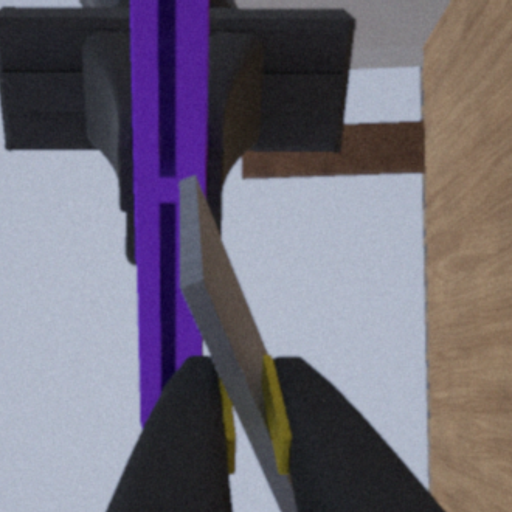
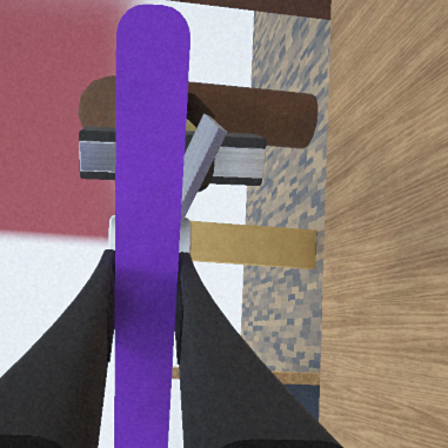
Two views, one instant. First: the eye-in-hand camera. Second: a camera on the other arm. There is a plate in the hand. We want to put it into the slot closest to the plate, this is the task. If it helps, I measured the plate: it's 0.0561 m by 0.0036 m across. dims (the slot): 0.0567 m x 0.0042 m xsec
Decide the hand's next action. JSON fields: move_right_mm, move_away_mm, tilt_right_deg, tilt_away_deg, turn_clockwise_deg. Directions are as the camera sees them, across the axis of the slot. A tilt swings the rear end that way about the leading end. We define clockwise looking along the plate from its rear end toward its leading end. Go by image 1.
{"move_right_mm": -16.4, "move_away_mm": 14.1, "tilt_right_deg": 0, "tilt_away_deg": -2, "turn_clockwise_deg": 23}

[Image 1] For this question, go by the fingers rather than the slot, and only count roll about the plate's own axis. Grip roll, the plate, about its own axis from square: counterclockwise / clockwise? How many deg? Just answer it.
Counterclockwise, 23 degrees
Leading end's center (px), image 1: (235, 293)
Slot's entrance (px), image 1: (168, 309)
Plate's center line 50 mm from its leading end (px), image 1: (254, 411)
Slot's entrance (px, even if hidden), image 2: (147, 169)
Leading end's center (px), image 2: (188, 201)
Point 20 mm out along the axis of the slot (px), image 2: (147, 160)
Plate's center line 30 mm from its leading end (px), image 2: (183, 183)
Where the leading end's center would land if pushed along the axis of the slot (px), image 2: (193, 219)
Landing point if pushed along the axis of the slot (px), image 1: (228, 254)
